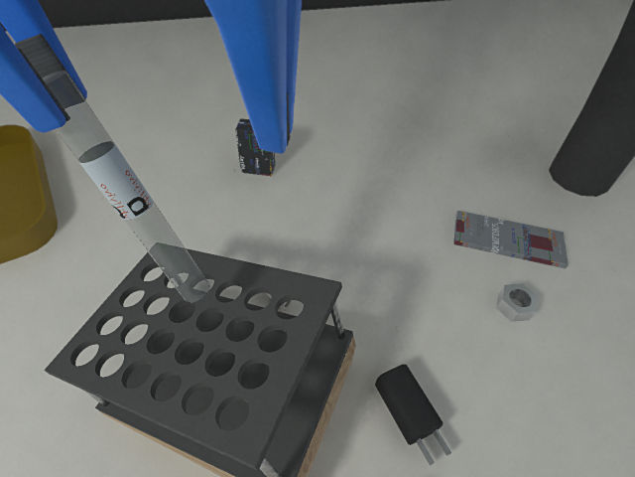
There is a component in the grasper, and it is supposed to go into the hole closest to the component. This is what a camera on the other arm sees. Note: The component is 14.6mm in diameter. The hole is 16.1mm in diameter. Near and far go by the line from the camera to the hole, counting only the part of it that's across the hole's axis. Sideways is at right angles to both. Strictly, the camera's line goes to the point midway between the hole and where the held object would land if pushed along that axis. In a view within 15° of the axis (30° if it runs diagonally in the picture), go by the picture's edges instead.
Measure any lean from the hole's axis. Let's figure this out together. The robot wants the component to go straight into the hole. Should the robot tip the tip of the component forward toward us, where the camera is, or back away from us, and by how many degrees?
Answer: Back away from us, 5 degrees.
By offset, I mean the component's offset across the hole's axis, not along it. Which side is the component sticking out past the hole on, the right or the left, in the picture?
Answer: right
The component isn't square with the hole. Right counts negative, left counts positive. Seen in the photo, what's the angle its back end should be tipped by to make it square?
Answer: -2°
